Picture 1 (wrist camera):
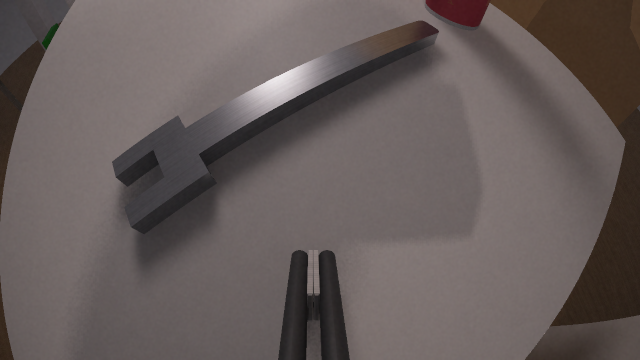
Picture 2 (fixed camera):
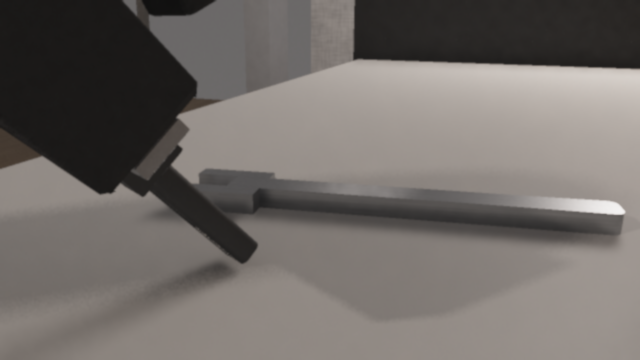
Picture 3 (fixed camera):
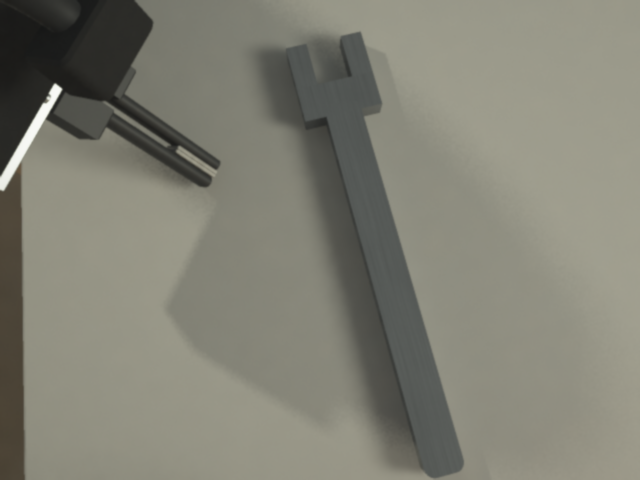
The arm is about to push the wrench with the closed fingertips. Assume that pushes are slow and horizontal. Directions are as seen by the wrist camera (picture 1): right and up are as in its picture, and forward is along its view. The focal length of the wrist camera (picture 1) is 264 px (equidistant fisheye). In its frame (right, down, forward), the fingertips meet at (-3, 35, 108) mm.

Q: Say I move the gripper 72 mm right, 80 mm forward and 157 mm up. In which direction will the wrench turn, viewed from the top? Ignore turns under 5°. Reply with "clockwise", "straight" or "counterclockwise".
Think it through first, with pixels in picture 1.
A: The push goes from (313, 262) to (403, 32).
In picture 1, it goes mostly up.
The center of mass is at (295, 89).
The push's line passes right of the center of mass.
Pushing up, right of the center of mass, turns it counterclockwise.
Answer: counterclockwise

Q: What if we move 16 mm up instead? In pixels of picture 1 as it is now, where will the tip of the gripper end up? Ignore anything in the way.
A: (313, 224)
